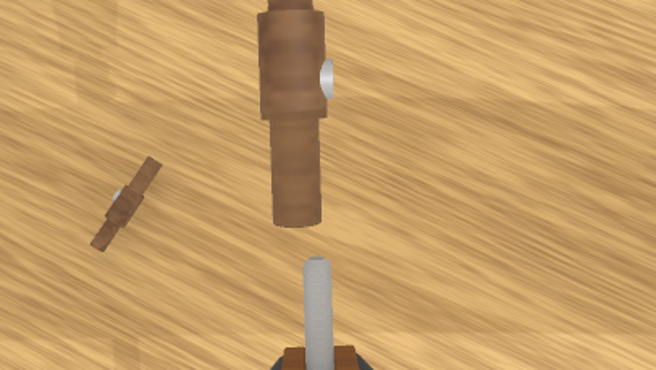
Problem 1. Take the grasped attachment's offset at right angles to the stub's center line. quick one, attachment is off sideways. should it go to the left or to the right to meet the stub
to the right
